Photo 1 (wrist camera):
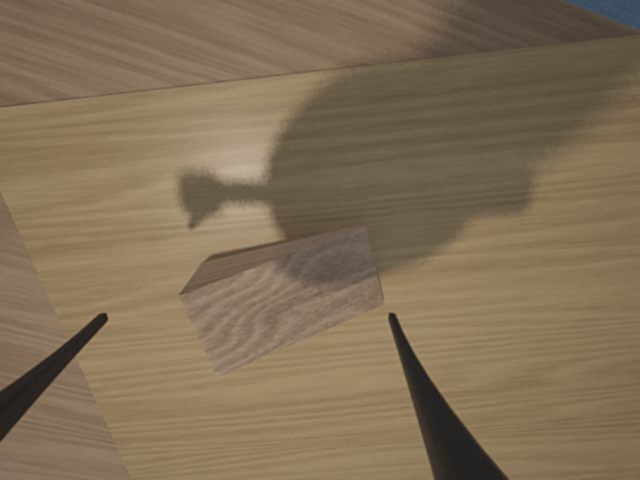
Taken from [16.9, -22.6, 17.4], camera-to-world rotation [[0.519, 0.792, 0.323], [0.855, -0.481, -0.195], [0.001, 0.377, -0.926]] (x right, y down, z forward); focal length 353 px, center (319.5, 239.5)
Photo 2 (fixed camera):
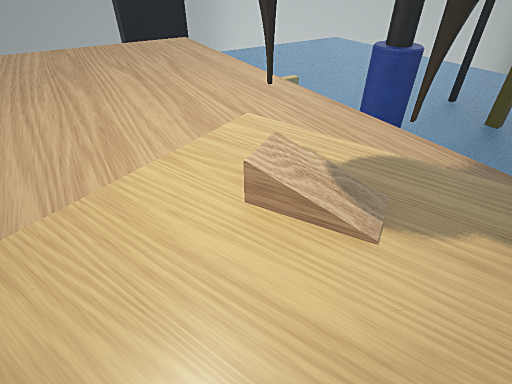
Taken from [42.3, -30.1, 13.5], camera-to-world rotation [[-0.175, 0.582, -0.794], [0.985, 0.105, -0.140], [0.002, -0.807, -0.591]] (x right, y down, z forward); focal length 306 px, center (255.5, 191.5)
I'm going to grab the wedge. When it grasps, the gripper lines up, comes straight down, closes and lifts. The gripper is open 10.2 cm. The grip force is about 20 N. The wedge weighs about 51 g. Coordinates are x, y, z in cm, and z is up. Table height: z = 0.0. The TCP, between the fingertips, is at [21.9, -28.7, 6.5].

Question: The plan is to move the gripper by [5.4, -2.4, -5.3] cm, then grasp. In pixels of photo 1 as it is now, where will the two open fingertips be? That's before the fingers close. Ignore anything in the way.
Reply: [196, 348] and [377, 348]

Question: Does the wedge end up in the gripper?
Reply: No

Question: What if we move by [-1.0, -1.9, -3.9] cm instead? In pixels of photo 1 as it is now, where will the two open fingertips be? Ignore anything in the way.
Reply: [109, 271] and [326, 271]

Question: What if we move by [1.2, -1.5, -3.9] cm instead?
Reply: [146, 302] and [356, 301]

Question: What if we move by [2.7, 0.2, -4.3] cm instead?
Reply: [198, 304] and [401, 303]

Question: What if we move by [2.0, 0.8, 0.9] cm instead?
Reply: [151, 362] and [437, 362]
